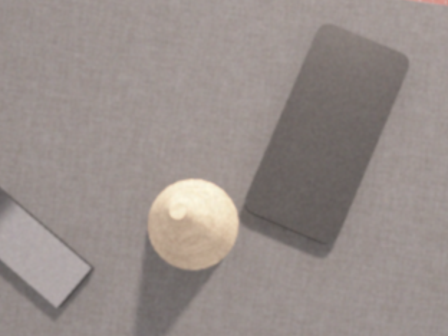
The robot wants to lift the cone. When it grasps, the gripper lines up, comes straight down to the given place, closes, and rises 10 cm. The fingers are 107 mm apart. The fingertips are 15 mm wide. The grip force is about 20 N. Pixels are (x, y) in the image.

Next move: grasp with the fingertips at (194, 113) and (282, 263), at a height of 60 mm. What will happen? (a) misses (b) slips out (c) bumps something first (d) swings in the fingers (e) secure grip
a
